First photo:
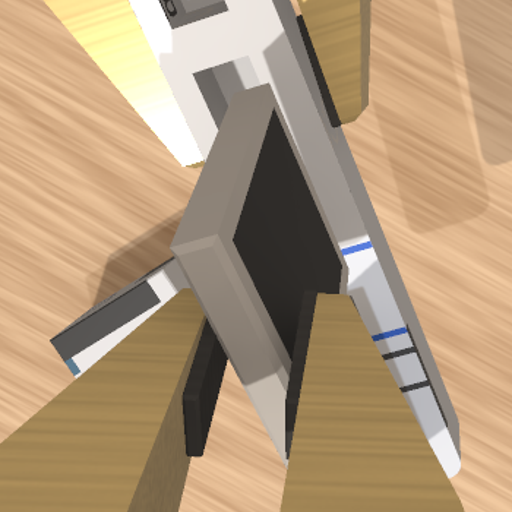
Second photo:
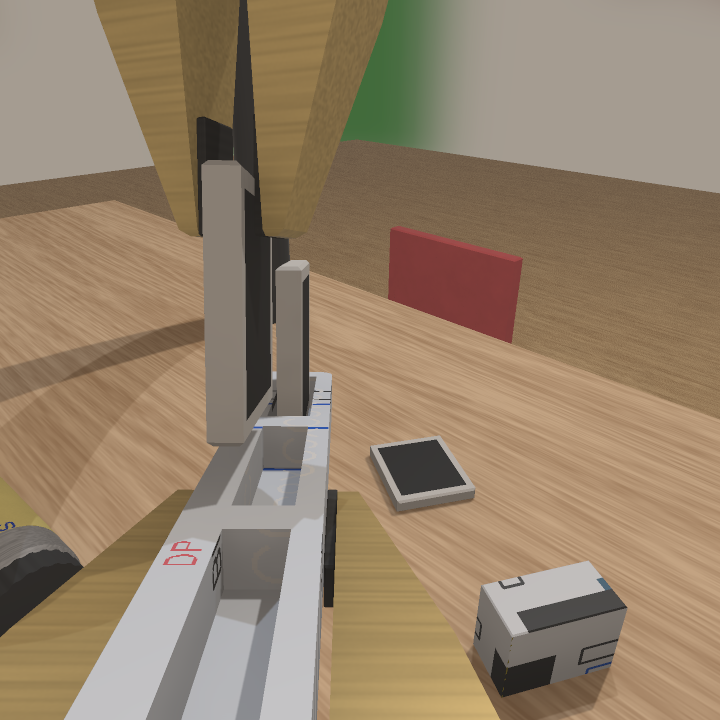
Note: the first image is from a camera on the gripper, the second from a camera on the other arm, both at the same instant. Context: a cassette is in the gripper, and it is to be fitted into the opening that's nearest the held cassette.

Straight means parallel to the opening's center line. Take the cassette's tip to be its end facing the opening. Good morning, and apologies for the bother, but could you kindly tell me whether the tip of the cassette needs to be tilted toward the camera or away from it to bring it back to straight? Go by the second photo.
Away
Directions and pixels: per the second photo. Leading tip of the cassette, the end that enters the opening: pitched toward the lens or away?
Toward the lens
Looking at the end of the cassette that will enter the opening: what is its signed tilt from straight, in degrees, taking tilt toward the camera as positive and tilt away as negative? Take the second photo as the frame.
3°
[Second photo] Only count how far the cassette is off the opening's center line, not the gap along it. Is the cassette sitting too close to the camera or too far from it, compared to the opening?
Too far
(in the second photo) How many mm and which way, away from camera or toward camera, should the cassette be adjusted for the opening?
1.8 mm toward the camera.
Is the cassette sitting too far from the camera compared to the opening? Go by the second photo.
Yes
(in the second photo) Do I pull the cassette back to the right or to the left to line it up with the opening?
right
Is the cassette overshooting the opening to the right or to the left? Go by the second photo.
left
